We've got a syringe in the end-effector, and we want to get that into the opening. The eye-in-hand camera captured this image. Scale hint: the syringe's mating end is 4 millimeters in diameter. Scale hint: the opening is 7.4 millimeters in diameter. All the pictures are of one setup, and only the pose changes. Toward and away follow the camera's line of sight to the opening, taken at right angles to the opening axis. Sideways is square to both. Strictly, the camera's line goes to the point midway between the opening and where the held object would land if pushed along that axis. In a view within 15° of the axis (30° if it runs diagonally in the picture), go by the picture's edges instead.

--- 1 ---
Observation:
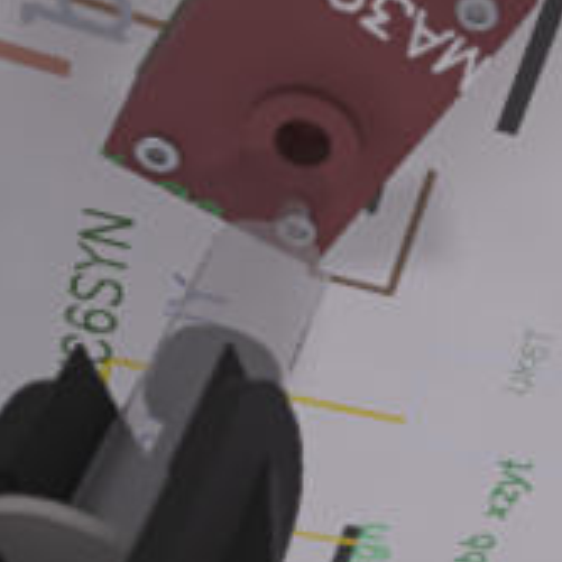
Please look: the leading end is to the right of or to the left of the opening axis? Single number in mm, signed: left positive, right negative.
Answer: -1

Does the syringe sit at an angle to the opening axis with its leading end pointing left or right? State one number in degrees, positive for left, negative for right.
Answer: -7

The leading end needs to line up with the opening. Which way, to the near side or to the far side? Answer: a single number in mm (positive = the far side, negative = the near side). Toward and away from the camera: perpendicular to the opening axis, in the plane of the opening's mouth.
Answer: -2
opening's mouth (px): [302, 143]

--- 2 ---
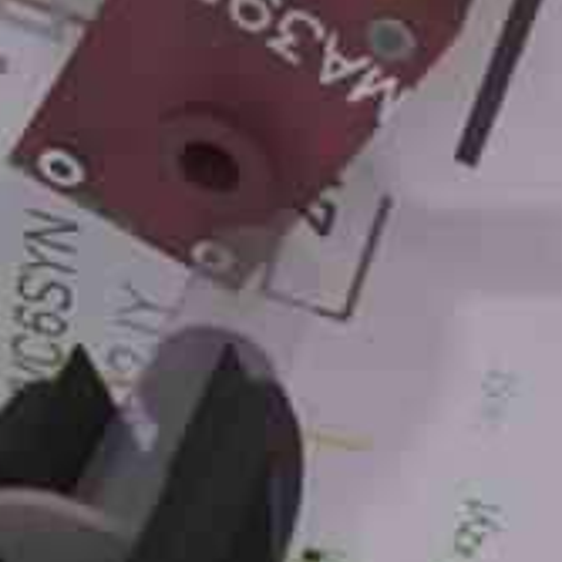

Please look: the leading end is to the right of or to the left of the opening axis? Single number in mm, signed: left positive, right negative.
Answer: -11

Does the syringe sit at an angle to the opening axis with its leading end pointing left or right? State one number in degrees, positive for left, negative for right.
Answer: 0

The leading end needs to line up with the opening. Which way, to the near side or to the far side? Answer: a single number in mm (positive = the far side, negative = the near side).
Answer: -2
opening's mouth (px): [209, 167]

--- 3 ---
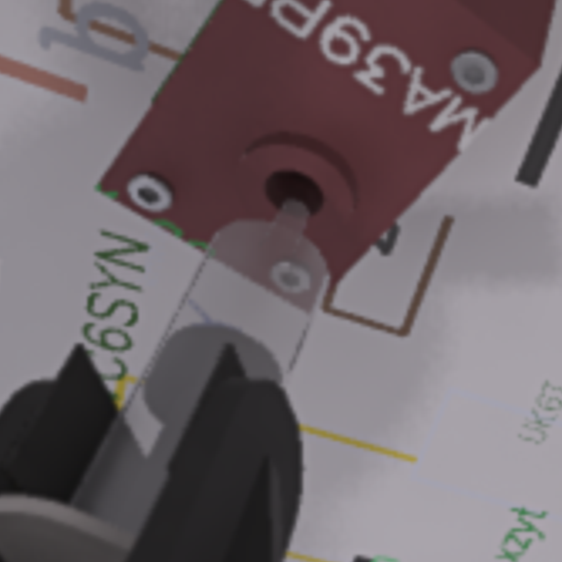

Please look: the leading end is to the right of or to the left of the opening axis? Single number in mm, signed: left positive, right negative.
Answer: -1

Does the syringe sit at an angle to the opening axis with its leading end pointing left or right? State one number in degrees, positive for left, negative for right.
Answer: 0

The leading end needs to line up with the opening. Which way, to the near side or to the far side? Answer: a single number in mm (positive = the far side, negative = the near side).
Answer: 0
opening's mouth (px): [294, 193]

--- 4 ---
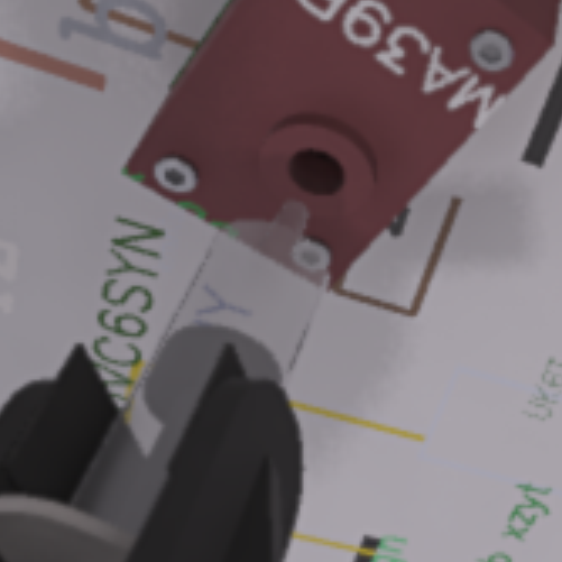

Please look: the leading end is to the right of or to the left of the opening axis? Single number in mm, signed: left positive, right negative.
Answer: 1

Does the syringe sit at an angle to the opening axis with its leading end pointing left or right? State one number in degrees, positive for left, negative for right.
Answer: -2

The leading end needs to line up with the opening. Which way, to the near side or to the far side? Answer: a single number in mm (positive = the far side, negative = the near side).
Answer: 0
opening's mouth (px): [316, 172]

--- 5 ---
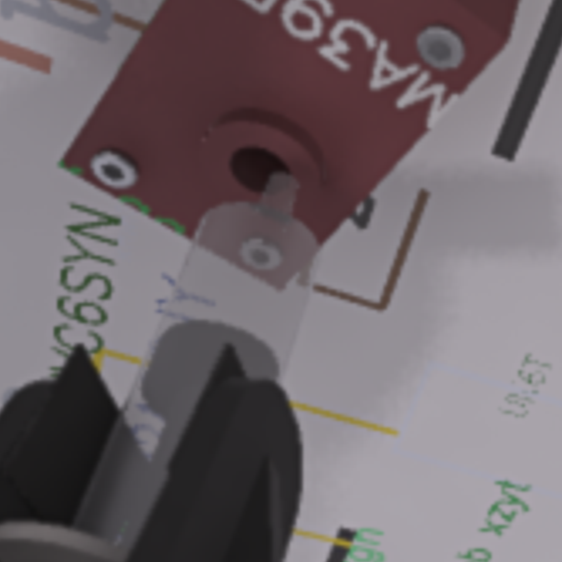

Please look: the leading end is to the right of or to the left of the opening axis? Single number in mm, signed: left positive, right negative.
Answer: -3

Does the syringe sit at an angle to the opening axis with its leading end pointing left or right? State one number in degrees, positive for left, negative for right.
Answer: 3
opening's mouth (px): [260, 171]

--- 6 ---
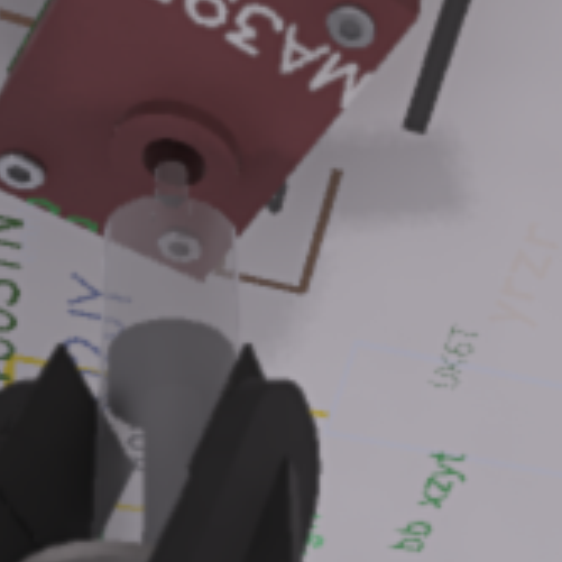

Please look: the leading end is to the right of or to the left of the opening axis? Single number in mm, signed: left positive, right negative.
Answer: 0

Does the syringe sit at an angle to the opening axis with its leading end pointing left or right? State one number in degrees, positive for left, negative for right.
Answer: 11

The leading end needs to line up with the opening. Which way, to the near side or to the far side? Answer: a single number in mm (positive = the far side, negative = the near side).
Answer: 2
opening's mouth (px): [174, 162]

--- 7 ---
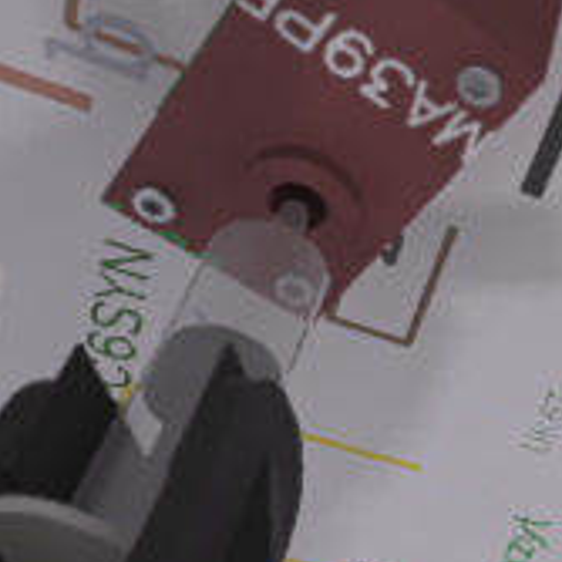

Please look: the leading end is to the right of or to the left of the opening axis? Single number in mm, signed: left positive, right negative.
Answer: 0

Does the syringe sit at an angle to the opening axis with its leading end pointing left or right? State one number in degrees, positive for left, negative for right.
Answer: 0

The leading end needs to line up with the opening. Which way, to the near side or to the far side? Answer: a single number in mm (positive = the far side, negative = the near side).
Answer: 0
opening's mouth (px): [297, 206]

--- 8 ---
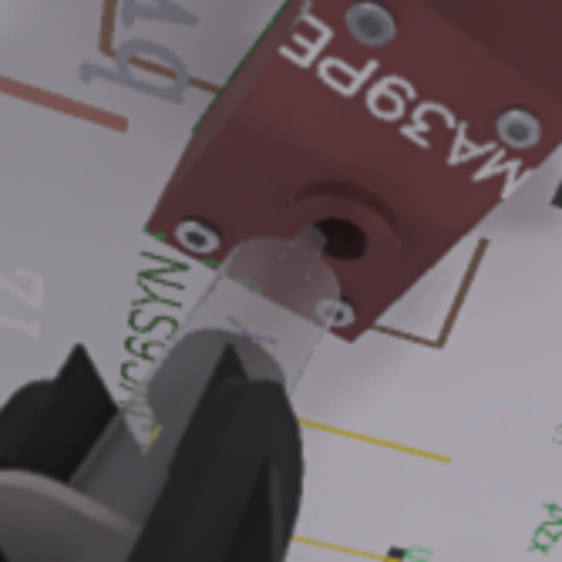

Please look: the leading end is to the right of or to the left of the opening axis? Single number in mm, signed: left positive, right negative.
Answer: 3

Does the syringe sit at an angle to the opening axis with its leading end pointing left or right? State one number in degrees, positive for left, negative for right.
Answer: -6
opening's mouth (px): [339, 239]
